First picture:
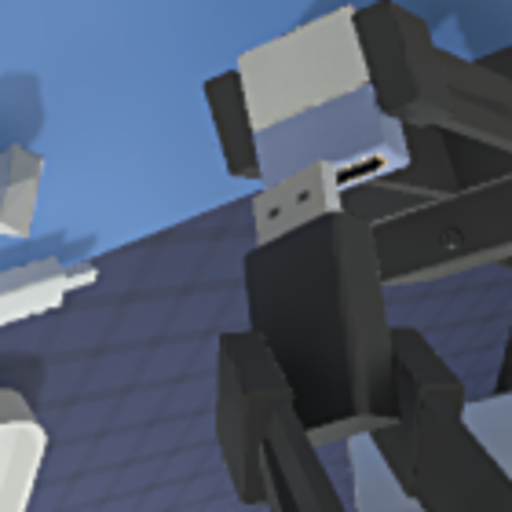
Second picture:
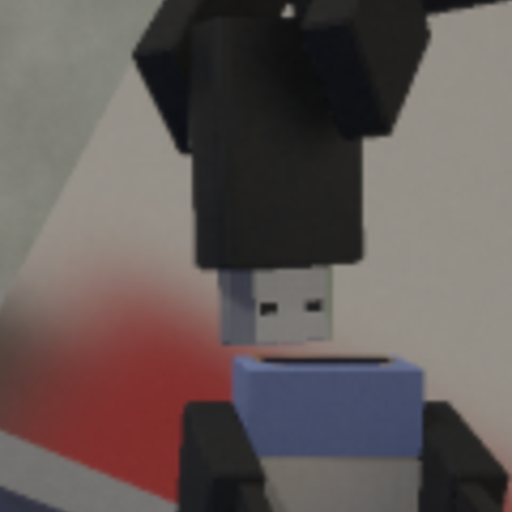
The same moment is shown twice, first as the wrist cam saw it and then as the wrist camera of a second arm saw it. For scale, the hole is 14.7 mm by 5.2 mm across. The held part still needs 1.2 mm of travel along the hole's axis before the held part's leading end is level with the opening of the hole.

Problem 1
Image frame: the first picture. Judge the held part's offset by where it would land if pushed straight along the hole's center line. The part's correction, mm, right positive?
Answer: 5.7 mm

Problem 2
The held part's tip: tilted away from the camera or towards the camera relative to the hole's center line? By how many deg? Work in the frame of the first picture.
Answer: 2.7 deg away

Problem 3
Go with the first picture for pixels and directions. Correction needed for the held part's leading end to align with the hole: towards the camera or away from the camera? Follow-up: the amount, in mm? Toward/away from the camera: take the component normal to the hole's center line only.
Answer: 5.1 mm away

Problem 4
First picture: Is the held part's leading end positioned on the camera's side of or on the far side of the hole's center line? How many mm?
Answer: 5.1 mm to the camera's side

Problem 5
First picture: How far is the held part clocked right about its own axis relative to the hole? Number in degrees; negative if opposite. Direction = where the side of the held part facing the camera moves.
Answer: -19.9

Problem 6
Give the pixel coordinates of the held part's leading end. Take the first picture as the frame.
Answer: (296, 181)

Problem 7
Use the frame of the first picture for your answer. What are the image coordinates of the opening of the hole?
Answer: (336, 178)

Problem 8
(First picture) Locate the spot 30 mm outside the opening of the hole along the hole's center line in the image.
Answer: (381, 372)

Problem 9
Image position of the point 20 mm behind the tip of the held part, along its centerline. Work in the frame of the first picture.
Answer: (314, 310)

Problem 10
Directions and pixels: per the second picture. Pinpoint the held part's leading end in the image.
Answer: (281, 342)

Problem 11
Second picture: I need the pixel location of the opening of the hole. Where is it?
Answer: (326, 361)

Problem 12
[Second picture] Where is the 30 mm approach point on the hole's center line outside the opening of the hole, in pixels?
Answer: (337, 92)

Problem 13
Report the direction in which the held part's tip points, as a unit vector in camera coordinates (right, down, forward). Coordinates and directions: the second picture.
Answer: [0.05, 1.00, 0.08]

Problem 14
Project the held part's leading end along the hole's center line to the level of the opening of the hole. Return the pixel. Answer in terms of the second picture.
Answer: (281, 352)

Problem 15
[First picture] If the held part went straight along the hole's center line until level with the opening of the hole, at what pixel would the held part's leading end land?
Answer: (295, 174)
